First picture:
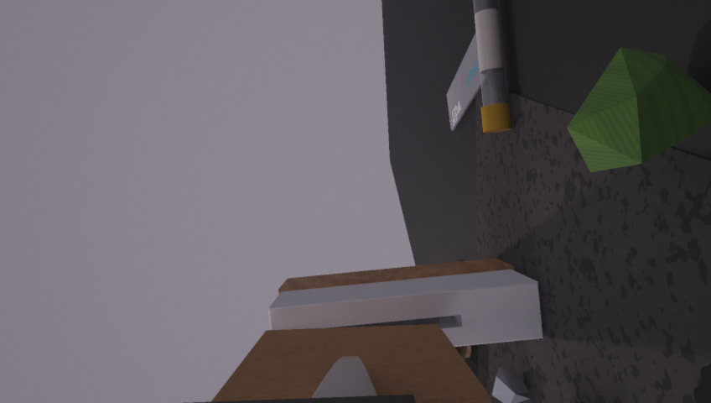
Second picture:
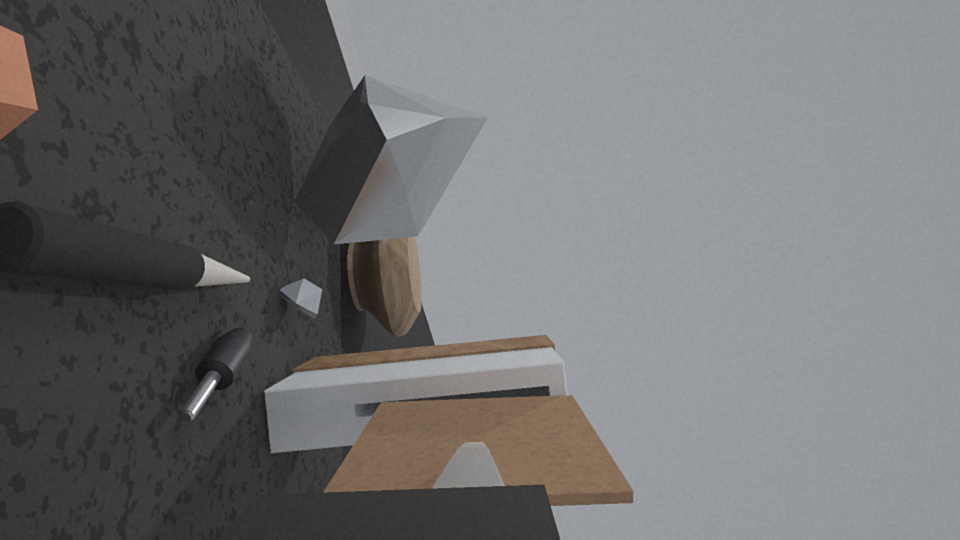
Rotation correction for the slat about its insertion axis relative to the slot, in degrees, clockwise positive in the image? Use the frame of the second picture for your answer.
-3
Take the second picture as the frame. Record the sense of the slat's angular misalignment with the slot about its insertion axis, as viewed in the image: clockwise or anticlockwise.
clockwise
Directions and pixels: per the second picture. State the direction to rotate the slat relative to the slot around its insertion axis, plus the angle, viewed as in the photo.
counterclockwise, 3°
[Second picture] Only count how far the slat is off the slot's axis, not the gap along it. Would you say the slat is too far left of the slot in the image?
No
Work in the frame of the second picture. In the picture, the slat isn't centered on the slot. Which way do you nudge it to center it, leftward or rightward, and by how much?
Leftward, 9.0 mm
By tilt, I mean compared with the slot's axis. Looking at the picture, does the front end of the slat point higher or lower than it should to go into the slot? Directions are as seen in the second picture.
higher
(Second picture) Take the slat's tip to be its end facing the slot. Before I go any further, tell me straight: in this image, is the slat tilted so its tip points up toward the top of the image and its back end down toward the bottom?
Yes
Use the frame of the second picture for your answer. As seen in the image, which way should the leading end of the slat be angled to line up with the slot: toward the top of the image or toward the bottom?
bottom
